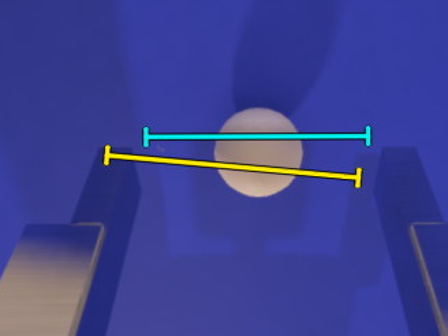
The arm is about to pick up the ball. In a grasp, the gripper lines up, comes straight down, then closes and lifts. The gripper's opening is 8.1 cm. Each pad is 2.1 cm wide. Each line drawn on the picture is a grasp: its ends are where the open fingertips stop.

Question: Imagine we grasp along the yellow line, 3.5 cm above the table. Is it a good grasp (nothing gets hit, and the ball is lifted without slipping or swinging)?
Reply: No
